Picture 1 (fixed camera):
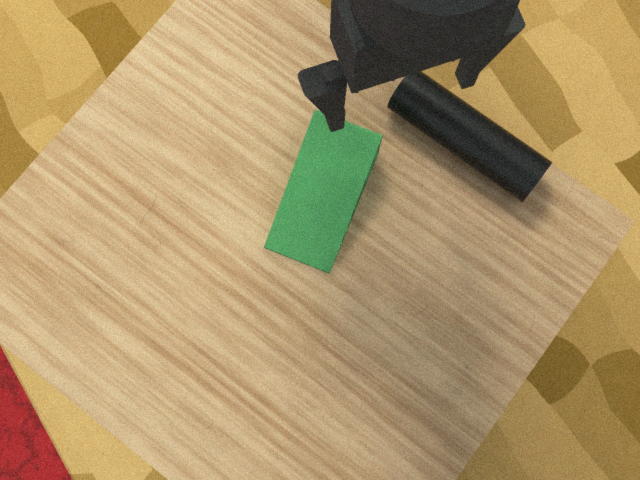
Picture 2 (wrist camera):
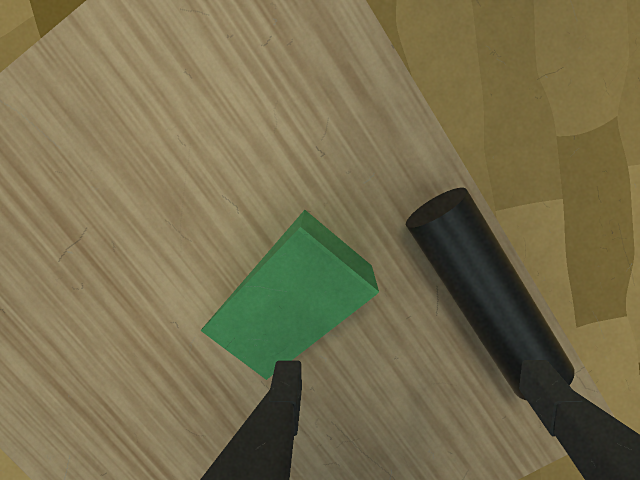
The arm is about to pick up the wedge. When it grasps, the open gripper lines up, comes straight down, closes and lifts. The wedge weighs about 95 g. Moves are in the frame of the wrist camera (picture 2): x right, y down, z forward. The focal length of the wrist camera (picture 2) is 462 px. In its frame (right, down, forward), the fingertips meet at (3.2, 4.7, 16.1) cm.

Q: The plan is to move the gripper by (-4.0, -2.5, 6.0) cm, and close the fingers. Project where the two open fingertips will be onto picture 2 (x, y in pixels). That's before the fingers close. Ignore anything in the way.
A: (223, 286) and (381, 285)

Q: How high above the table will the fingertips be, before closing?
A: 4.3 cm

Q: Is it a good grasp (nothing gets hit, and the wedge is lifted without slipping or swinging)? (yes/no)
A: no

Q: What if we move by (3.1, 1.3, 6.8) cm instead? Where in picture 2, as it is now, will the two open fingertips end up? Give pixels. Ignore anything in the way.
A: (370, 362) and (524, 362)

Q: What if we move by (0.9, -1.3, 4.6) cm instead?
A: (325, 315) and (494, 314)

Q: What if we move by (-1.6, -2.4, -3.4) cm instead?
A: (239, 326) and (515, 325)

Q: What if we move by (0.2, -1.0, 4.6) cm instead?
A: (310, 322) and (479, 321)

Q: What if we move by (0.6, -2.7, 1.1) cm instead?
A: (319, 295) and (524, 294)

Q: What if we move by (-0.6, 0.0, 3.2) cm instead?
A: (290, 353) and (472, 353)

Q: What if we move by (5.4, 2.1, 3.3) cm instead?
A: (431, 400) and (613, 400)

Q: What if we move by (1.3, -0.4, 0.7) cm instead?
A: (336, 358) and (546, 357)
